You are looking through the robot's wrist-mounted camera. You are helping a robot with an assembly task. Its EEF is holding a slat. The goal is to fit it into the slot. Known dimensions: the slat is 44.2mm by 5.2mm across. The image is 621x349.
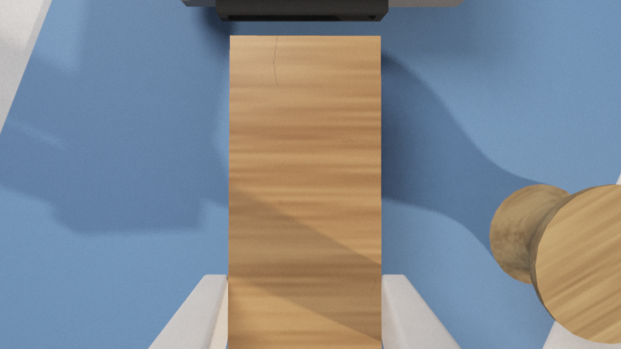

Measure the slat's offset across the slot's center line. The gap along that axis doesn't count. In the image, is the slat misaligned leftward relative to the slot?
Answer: No
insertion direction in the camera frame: [-0.01, -1.00, -0.06]
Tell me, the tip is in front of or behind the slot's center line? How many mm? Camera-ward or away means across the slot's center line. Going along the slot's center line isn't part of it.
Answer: in front, 3.6 mm
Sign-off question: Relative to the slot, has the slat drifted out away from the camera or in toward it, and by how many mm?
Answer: In toward the camera, 3.6 mm
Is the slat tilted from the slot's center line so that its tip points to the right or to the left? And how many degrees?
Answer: right, 0.6°
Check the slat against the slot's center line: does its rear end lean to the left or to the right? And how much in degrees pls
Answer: left, 0.6°
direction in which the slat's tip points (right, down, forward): [0.00, -1.00, 0.03]
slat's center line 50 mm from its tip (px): [304, 205]
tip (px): [305, 37]
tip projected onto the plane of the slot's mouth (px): [305, 14]
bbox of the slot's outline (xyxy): [226, 15, 377, 19]
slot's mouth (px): [301, 17]
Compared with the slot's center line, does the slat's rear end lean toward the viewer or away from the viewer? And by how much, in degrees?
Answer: toward, 5.3°
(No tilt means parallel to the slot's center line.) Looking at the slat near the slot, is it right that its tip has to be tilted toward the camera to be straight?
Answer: Yes
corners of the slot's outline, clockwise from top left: [226, 15], [377, 15], [373, 19], [228, 19]
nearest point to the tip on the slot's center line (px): [302, 40]
